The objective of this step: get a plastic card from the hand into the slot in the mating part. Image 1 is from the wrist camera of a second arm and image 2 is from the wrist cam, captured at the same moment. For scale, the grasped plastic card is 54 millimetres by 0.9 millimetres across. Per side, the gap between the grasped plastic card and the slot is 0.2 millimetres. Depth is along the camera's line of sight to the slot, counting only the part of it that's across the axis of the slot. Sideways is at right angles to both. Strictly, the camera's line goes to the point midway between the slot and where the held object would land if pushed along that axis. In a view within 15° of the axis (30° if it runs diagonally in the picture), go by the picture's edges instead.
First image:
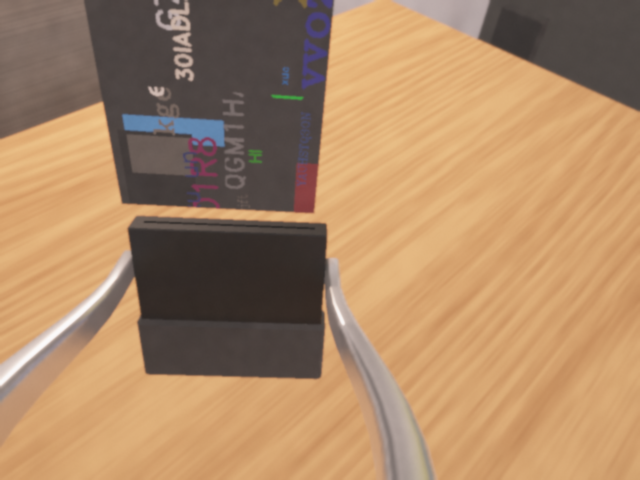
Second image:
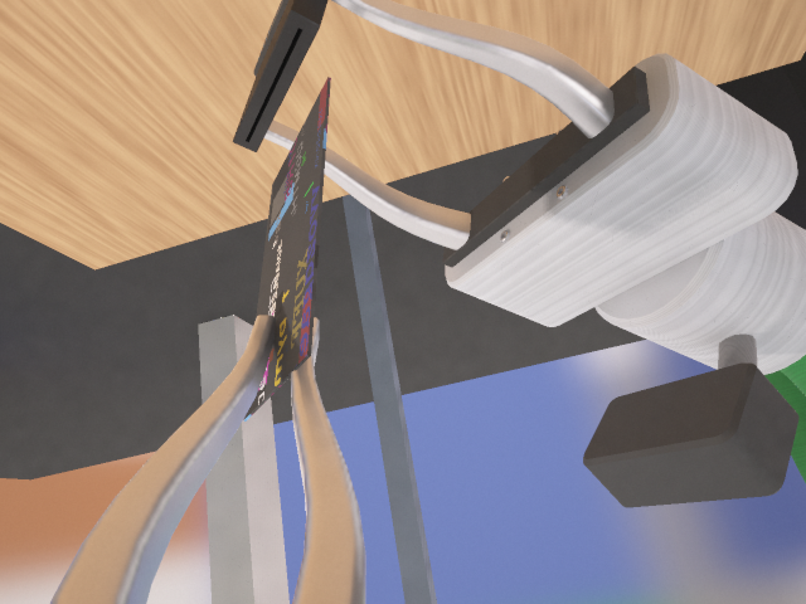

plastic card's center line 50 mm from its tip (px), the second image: (285, 270)
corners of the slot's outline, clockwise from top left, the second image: (297, 30), (301, 32), (249, 140), (246, 139)
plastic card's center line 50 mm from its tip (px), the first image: (211, 21)
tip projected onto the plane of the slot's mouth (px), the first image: (221, 244)
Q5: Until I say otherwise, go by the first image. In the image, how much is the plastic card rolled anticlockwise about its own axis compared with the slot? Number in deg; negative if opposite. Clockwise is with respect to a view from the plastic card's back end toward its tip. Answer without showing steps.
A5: 1
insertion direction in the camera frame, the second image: [0.13, -0.85, 0.50]
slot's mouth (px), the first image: (230, 225)
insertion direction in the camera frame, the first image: [-0.05, 0.87, 0.48]
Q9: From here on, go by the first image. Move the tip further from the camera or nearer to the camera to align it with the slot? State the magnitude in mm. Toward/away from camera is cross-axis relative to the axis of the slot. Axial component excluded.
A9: further, 12.2 mm
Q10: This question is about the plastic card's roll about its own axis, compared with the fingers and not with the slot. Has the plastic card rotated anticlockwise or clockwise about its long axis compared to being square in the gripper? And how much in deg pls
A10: clockwise, 24°
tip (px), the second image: (298, 136)
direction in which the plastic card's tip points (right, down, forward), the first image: [-0.08, 0.80, 0.59]
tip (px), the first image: (219, 208)
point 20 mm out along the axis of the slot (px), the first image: (227, 165)
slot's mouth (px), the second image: (271, 91)
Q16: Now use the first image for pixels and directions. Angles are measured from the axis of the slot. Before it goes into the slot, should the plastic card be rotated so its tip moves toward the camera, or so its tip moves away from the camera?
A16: It should be rotated so its tip moves toward the camera.
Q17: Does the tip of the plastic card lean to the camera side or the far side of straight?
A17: It leans to the far side, by 8°.
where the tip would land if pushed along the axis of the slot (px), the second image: (306, 110)
